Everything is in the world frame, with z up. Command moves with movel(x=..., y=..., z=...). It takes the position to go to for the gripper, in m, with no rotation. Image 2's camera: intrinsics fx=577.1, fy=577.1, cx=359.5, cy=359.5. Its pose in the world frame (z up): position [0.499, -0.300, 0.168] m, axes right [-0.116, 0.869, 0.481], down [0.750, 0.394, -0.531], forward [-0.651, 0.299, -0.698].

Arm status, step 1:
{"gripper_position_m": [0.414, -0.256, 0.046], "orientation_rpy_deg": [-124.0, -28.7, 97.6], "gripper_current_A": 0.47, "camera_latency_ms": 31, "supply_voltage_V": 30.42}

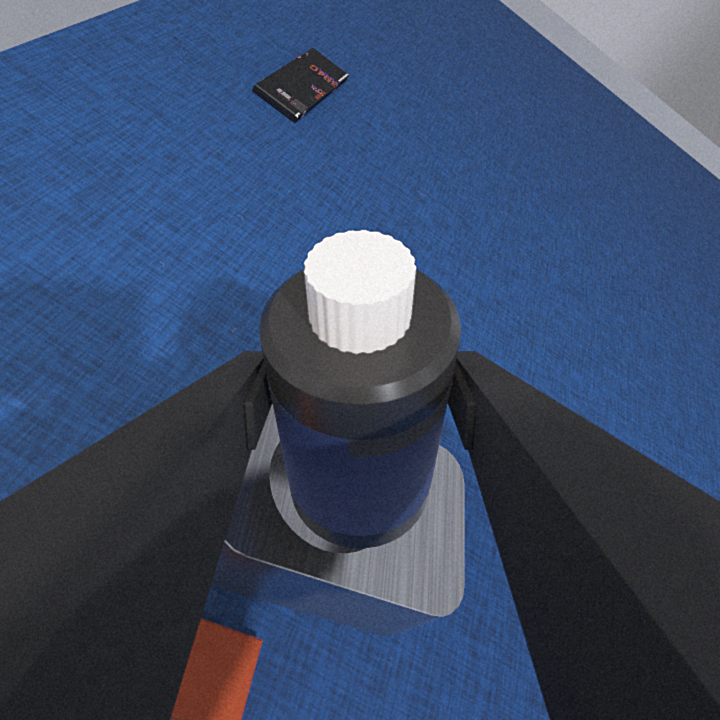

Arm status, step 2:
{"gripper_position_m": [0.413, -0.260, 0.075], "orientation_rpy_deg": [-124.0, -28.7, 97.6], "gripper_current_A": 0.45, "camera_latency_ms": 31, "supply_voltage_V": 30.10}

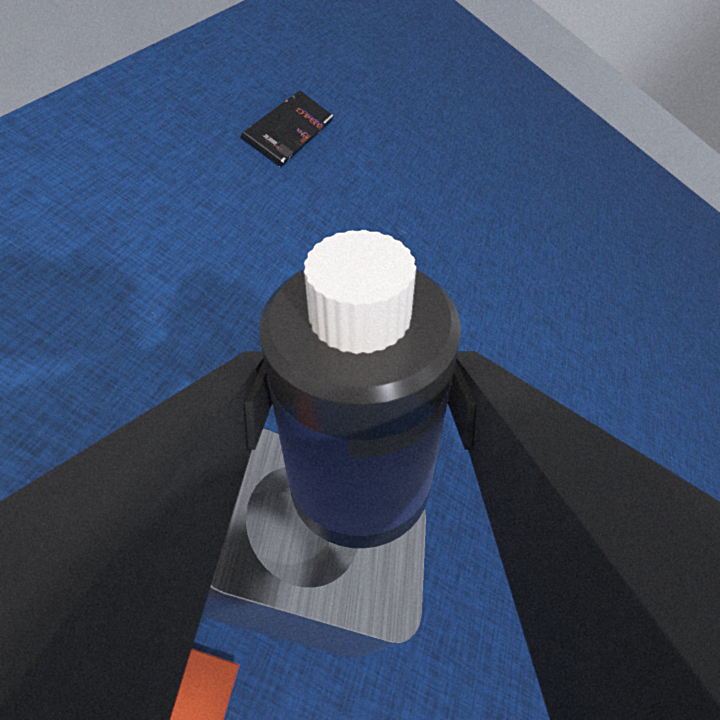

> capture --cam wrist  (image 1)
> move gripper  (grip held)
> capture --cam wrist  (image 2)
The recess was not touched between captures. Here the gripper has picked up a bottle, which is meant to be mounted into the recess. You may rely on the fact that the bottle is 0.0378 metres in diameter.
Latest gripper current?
0.45 A
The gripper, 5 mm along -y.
movel(x=0.413, y=-0.265, z=0.075)
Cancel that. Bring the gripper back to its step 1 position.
movel(x=0.414, y=-0.256, z=0.046)
